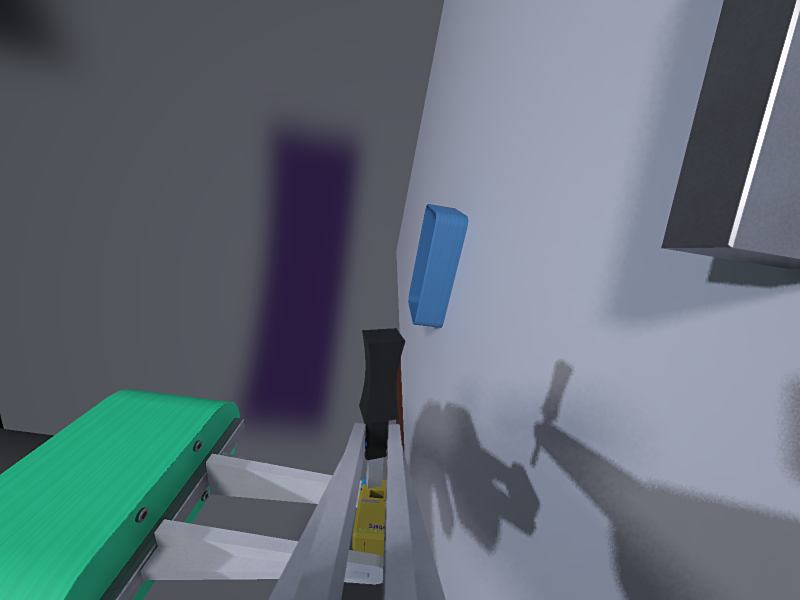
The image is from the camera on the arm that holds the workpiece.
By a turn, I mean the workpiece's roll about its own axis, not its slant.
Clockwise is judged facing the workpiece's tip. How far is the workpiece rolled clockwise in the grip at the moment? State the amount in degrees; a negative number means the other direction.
+17
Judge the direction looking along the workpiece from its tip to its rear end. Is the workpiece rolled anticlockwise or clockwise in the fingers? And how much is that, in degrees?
Clockwise, 17 degrees
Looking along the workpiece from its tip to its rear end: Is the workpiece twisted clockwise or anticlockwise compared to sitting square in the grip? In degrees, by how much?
Clockwise, 17 degrees
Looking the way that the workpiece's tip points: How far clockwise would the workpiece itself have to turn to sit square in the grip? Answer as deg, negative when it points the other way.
+17
